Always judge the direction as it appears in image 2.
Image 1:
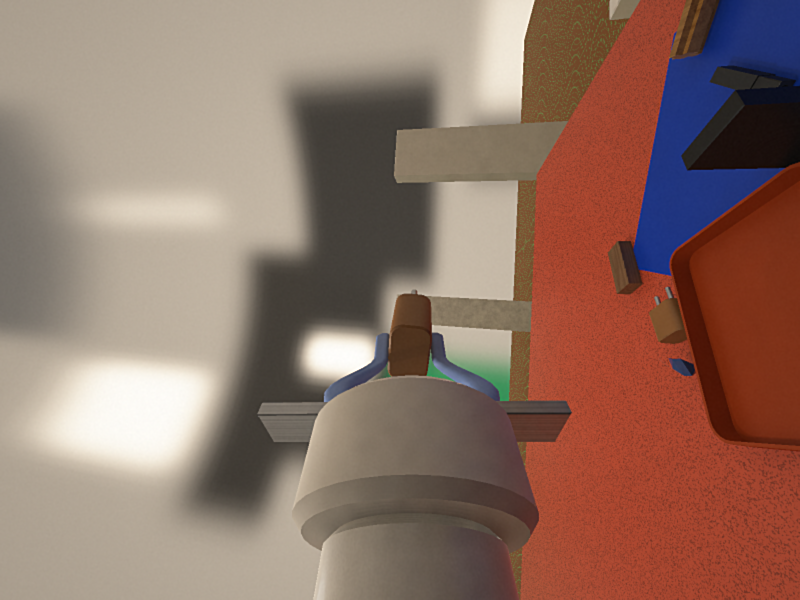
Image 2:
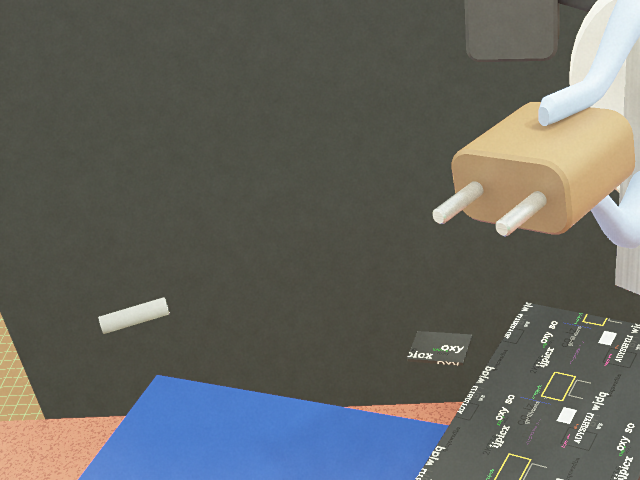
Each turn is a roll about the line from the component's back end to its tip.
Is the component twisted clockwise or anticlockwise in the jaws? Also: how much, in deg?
5.5° anticlockwise
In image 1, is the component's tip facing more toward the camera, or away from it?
away
